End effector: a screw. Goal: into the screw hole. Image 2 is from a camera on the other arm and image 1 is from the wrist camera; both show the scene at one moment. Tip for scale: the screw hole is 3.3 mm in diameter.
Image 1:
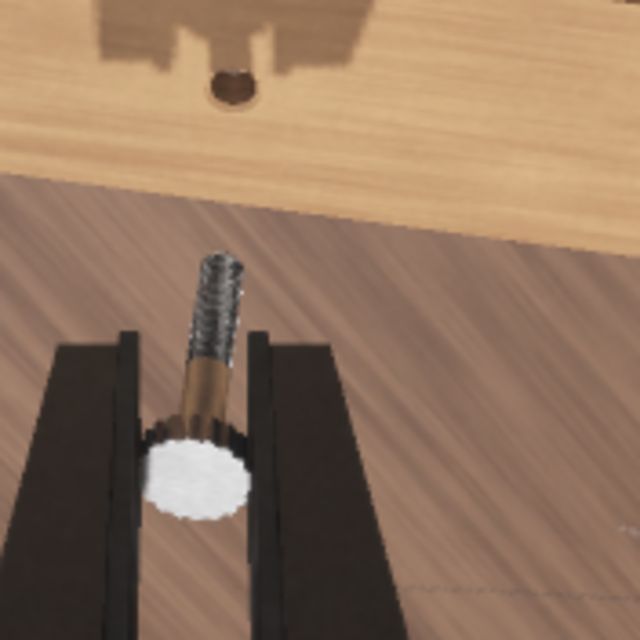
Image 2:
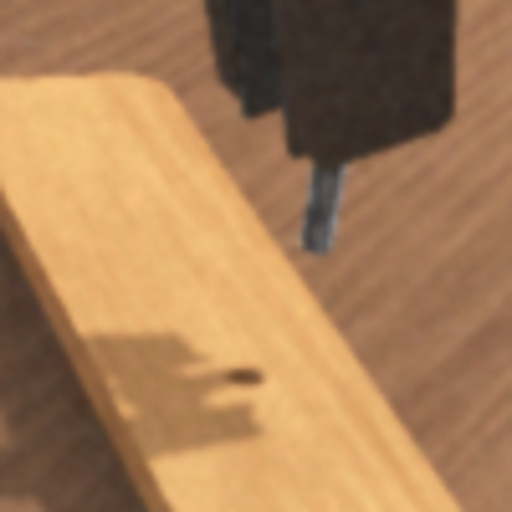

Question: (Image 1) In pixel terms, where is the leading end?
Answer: [222, 266]

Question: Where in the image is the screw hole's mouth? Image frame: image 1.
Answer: [233, 90]

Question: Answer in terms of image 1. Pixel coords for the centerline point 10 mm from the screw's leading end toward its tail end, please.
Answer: [206, 382]

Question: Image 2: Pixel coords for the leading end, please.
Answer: [314, 247]

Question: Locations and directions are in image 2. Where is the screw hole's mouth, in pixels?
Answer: [244, 373]

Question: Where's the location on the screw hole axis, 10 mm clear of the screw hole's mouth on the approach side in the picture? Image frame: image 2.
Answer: [256, 272]

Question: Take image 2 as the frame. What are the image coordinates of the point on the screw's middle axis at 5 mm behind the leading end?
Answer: [323, 197]

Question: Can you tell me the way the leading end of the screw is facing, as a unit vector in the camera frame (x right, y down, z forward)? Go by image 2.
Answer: [-0.09, 0.85, 0.51]

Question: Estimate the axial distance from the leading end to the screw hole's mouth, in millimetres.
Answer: 12

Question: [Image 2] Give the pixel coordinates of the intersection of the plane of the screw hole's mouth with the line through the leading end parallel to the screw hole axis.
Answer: [299, 368]

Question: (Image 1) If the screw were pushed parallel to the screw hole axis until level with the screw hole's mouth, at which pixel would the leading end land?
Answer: [224, 144]

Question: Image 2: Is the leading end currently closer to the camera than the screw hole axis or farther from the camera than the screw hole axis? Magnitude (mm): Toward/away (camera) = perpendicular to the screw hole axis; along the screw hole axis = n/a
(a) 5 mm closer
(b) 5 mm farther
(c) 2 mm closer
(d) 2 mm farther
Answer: d

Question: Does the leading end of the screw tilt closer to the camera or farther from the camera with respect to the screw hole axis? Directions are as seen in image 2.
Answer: Farther

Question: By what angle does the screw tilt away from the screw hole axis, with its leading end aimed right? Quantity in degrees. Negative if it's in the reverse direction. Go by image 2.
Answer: -3
